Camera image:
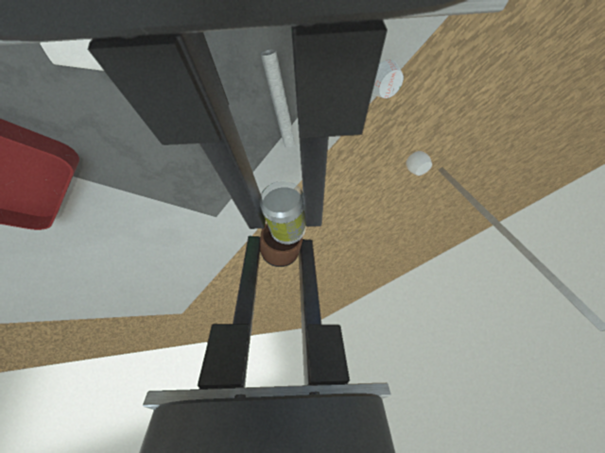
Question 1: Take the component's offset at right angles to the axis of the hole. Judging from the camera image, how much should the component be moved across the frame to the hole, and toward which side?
4 mm toward the left

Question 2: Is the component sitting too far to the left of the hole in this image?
No

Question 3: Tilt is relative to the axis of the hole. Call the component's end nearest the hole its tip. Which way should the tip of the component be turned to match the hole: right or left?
Left

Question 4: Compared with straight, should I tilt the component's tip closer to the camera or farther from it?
Closer to the camera.

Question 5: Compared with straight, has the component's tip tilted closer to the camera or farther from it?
Farther from the camera.
